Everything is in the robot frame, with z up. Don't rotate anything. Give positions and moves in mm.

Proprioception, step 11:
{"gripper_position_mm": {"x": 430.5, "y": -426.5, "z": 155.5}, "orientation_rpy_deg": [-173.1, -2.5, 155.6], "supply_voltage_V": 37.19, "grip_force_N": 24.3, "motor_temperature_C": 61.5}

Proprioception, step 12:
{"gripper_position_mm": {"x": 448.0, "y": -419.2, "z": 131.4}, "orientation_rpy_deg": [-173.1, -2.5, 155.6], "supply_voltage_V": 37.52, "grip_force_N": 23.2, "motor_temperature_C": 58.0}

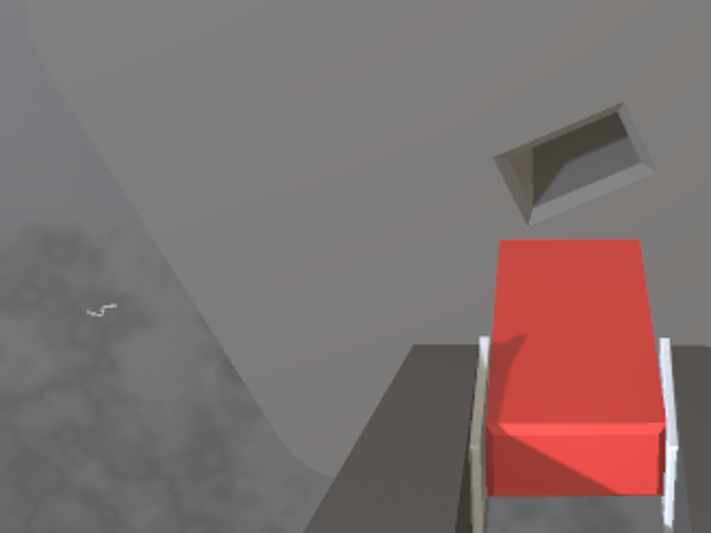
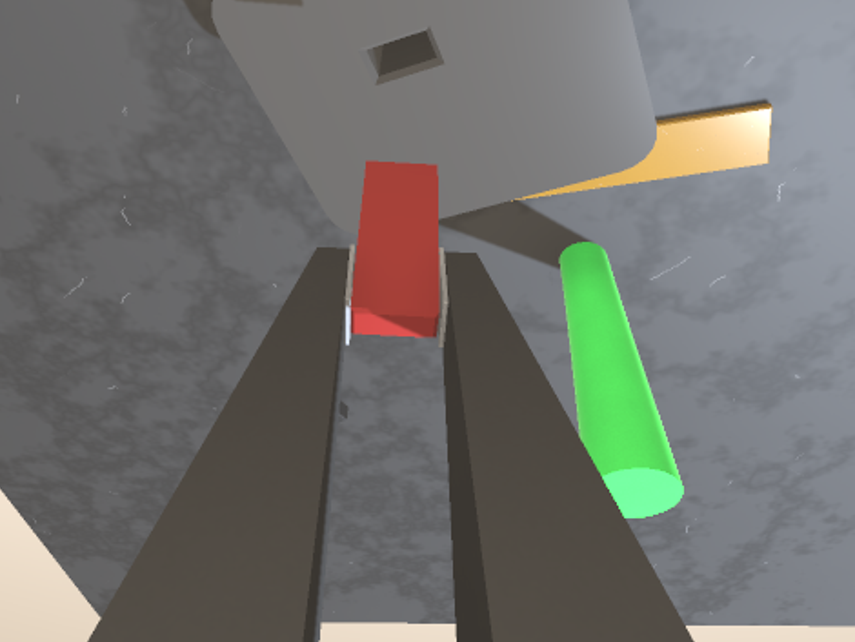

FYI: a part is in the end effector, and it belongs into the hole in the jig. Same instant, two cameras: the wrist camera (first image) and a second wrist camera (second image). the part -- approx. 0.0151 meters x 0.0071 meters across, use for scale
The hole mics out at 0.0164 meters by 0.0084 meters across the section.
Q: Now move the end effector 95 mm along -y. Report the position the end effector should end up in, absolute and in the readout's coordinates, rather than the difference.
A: {"x": 448.0, "y": -514.2, "z": 131.4}
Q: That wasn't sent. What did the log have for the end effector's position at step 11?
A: {"x": 430.5, "y": -426.5, "z": 155.5}
